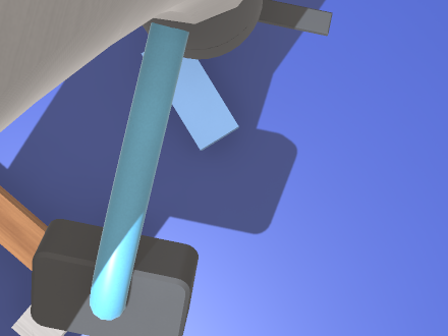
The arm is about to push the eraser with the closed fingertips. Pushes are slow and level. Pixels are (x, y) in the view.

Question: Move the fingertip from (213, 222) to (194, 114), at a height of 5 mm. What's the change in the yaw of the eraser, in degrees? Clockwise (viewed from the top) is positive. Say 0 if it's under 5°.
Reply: 0
